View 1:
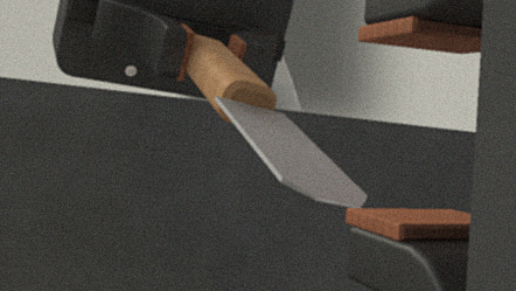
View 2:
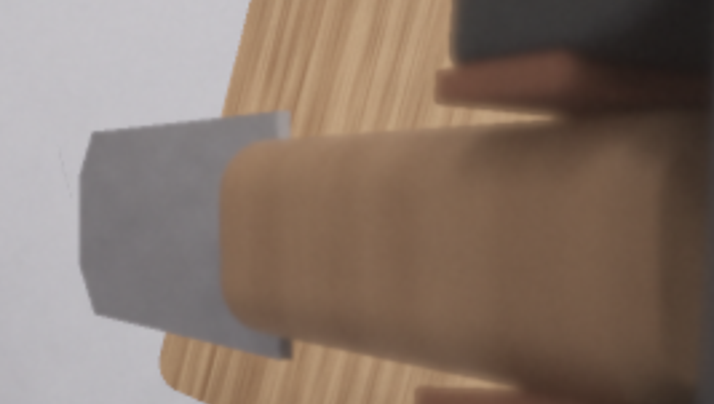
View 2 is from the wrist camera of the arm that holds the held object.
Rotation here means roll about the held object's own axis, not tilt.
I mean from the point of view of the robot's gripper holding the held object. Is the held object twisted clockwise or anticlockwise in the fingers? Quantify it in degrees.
Anticlockwise, 5°
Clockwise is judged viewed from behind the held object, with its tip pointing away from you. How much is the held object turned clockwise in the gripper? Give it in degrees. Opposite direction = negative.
-5
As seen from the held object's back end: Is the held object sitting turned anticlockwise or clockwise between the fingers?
Anticlockwise
